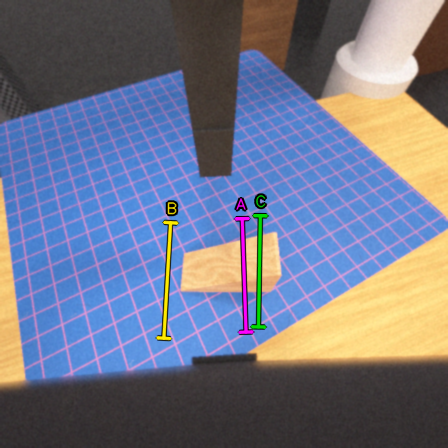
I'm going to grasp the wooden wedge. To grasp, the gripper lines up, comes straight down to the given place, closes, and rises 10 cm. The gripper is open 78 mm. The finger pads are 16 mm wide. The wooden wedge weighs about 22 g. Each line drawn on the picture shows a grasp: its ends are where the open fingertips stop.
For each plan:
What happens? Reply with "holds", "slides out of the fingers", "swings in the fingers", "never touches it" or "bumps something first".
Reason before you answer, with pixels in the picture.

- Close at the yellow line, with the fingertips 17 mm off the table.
Open fingertips: (170, 222) and (163, 338)
Way in: clear.
Between the pads: nothing. They close 13 mm short of it.
Answer: never touches it
